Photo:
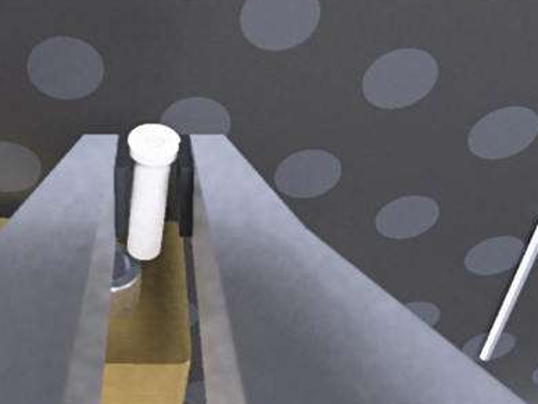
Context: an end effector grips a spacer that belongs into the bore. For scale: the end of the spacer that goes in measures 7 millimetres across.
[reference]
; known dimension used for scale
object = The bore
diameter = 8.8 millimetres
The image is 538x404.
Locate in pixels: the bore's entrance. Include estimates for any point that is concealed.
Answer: [110, 264]
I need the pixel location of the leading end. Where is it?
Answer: [143, 247]
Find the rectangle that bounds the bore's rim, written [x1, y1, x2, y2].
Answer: [91, 250, 129, 279]
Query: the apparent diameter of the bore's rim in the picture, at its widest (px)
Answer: 38 px
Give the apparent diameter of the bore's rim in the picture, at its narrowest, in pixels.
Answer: 30 px
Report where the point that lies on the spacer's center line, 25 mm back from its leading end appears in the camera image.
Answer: [152, 160]
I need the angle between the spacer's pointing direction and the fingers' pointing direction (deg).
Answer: 67°
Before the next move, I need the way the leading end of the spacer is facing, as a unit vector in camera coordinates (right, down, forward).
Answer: [-0.07, 0.72, 0.69]
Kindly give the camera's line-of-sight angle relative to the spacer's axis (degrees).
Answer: 42°
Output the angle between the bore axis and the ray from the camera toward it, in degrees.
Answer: 40°
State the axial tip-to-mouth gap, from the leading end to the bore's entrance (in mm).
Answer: 12 mm
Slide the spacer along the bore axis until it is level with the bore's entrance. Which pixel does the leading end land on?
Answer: [141, 282]
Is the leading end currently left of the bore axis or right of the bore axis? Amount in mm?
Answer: Right, 7 mm
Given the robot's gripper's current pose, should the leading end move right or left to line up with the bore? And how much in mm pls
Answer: Left, 7 mm
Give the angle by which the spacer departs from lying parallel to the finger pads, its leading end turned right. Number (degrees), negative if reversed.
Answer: -4
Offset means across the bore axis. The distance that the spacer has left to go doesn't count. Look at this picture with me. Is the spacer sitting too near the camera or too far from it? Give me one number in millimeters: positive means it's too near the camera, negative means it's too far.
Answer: +5 mm
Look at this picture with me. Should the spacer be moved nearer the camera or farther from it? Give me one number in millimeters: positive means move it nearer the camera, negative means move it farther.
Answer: -5 mm
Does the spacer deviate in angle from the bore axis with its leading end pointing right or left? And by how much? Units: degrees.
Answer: Left, 1°
